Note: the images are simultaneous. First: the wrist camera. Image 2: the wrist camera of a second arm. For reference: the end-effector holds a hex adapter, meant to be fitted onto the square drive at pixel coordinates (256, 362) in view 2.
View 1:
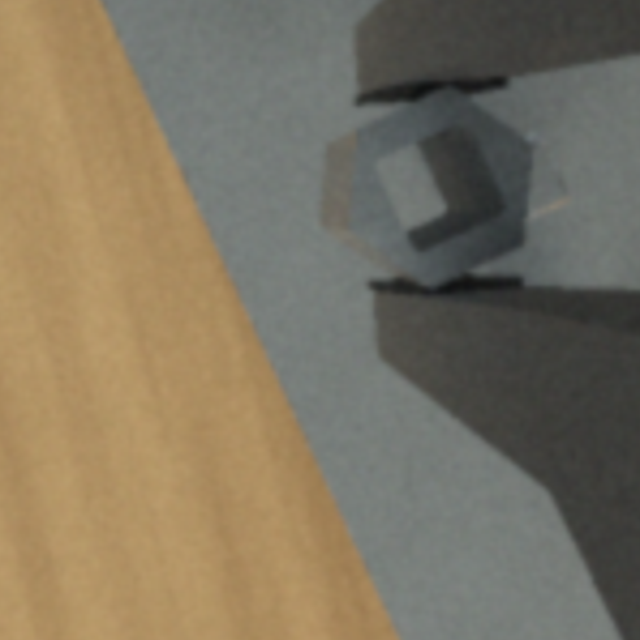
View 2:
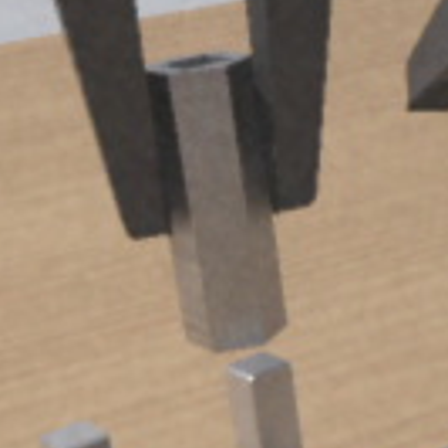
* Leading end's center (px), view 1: [393, 191]
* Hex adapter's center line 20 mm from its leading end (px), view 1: [418, 189]
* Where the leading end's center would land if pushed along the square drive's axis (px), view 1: [393, 191]
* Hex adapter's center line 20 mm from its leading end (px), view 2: [214, 184]

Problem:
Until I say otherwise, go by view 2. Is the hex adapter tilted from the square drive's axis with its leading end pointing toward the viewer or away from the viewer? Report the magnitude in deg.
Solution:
0 degrees
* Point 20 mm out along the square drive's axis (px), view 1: [562, 177]

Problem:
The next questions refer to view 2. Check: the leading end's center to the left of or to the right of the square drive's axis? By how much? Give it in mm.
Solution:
1.9 mm left

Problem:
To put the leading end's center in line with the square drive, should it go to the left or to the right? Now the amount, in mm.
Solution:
1.9 mm right
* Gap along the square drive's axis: 0.2 mm

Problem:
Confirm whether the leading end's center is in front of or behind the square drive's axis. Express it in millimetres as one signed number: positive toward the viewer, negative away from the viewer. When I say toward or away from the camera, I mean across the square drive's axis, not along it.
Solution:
-10.3

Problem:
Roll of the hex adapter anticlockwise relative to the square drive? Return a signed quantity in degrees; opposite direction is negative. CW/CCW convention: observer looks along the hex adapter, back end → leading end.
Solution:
0
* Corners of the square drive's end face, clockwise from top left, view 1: [476, 164], [538, 136], [566, 197], [505, 226]
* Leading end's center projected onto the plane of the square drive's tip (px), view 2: [237, 335]
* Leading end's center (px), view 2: [237, 334]
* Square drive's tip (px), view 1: [521, 181]

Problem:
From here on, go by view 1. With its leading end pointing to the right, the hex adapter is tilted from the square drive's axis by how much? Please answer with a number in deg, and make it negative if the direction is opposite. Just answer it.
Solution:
0

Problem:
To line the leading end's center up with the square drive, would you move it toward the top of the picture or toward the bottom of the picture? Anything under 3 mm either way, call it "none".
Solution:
none

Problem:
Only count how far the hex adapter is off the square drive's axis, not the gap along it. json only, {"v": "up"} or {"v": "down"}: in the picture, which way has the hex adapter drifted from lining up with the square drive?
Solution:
{"v": "down"}
